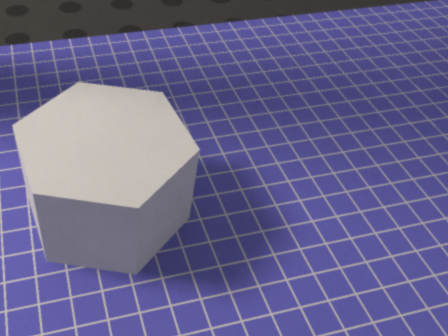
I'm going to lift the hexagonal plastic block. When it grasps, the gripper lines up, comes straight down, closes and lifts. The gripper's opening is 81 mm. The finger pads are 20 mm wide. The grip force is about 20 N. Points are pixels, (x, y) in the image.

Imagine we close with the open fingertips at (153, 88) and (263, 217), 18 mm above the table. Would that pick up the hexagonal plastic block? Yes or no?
No
